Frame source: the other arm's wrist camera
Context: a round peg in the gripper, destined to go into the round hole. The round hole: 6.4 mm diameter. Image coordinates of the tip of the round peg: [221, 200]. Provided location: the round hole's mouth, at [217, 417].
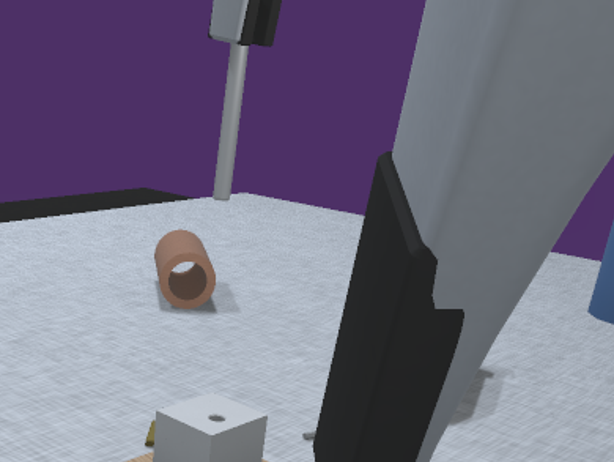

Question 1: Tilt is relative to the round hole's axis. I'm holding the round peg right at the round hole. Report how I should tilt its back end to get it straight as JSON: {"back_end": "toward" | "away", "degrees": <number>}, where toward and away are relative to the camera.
{"back_end": "toward", "degrees": 9.5}
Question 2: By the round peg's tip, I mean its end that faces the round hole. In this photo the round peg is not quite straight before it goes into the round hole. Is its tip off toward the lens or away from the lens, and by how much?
Toward the lens, 9.5°
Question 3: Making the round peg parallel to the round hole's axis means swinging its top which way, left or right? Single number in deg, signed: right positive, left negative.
-1.7
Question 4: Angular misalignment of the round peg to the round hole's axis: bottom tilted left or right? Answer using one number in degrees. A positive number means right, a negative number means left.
-1.7
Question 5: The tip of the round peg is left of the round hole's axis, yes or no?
yes
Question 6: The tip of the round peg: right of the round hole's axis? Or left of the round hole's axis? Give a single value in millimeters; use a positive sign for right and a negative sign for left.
-6.1
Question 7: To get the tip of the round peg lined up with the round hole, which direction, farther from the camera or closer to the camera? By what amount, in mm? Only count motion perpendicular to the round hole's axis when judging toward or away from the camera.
closer, 3.0 mm
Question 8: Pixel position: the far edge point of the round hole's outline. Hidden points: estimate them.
[217, 414]
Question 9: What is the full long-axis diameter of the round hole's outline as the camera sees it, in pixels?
17 px
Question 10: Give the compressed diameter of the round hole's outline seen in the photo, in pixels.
6 px
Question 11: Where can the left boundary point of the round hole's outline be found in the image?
[208, 417]
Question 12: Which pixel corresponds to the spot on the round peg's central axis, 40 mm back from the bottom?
[236, 75]
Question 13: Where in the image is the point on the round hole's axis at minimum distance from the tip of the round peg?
[238, 203]
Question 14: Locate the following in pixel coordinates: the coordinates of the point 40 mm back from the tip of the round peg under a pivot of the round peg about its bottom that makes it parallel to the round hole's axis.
[232, 74]
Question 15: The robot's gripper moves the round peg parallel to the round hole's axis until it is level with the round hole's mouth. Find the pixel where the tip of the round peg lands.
[201, 413]
